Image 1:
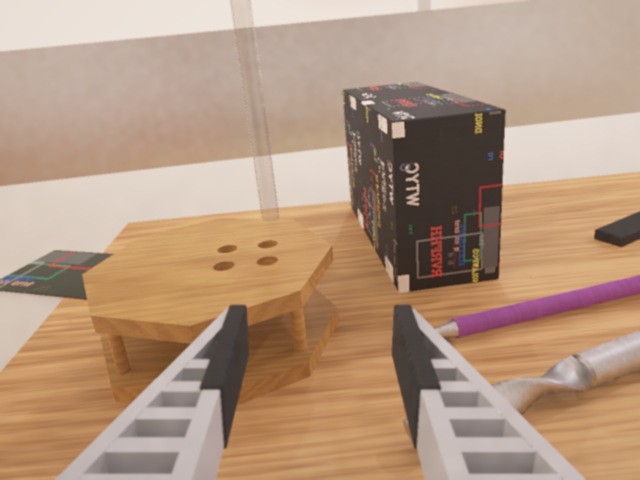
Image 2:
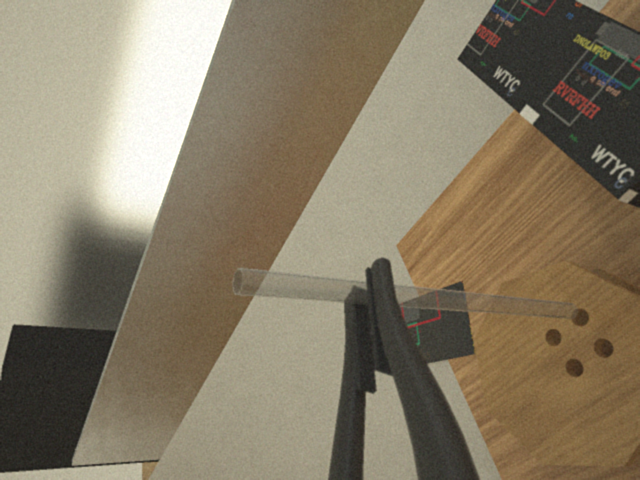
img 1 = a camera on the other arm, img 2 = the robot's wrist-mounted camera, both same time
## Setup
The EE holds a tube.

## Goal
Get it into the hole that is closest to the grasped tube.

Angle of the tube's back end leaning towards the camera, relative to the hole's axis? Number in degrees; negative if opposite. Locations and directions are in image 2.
+2
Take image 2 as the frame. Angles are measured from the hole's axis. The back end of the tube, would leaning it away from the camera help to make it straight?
Yes
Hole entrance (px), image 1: (267, 244)
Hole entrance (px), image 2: (579, 317)
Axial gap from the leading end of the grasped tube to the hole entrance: 12 mm
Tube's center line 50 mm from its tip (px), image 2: (504, 305)
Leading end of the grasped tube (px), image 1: (270, 218)
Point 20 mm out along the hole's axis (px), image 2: (555, 313)
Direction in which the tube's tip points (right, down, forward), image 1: [0.09, 0.91, 0.41]
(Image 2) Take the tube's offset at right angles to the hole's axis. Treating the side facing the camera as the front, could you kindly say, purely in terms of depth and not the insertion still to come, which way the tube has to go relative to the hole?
Toward the back
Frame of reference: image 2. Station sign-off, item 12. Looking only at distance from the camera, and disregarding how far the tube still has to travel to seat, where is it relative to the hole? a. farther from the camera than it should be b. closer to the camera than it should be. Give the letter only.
b
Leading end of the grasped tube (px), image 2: (569, 310)
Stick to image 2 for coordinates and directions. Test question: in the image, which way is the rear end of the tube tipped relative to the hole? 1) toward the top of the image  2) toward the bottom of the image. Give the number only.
2
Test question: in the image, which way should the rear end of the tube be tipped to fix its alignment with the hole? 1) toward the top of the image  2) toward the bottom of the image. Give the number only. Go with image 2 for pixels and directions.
1
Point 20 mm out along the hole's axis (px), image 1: (261, 200)
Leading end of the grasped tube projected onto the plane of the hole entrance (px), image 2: (583, 313)
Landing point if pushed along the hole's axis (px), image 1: (274, 242)
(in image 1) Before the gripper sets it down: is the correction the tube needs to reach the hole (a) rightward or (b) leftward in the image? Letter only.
b
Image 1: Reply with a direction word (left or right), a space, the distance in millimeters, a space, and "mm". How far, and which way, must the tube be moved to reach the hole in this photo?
left 3 mm
